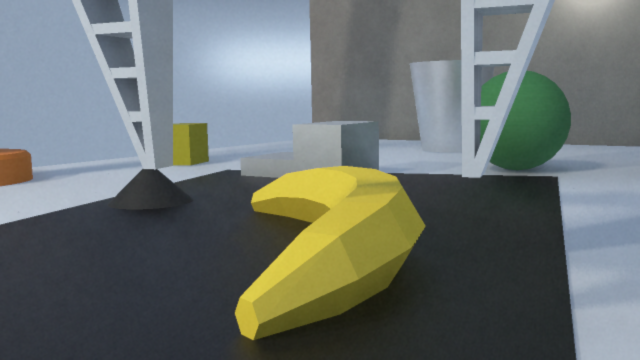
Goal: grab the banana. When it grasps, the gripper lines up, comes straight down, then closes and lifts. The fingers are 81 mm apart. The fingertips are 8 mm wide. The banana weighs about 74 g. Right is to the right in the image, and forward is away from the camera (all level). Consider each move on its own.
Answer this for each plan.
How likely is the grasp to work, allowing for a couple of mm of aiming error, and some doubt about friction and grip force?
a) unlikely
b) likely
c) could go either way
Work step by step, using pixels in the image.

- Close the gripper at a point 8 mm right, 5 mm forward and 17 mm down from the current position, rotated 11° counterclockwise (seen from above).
Open fingertips: [187, 230] and [493, 236]
Their height above the table: 19 mm
Way in: clear.
The fingers overlap it by 3 mm from their tips.
They meet a corner or a slope.
That's too steep for friction to hold.
Answer: a

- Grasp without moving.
Open fingertips: [164, 167] and [464, 174]
Their height above the table: 36 mm
Way in: clear.
Between the pads: nothing. They close 15 mm short of it.
Answer: a

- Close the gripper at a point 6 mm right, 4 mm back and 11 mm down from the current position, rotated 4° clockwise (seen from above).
Open fingertips: [189, 207] and [493, 227]
Their height above the table: 25 mm
Way in: clear.
Between the pads: nothing. They close 5 mm short of it.
Answer: a
